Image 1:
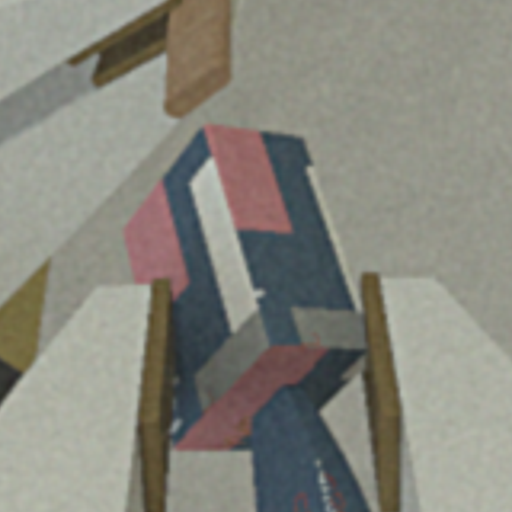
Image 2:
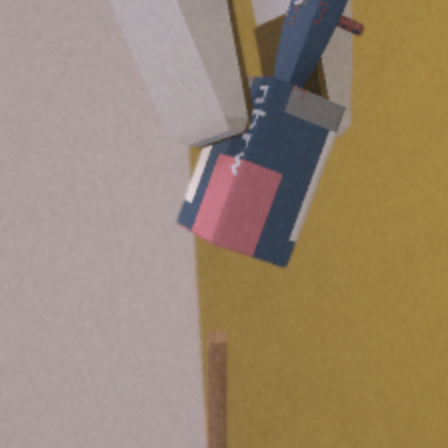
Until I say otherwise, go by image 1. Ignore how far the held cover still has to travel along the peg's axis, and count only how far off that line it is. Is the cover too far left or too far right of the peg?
right
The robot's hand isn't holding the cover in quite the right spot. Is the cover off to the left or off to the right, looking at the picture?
It's off to the right.
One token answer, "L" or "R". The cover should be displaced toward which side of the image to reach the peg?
L
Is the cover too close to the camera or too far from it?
Too far
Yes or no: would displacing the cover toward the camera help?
Yes
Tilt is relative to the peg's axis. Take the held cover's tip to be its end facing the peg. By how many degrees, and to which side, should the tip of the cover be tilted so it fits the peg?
15° to the right
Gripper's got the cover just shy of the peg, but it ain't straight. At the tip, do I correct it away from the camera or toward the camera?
Away
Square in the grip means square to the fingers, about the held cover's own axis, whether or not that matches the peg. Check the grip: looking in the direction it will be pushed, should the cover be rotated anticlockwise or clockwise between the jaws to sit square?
It should be rotated anticlockwise between the jaws.
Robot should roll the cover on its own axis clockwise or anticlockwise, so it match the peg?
clockwise
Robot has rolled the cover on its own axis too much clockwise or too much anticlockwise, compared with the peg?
anticlockwise
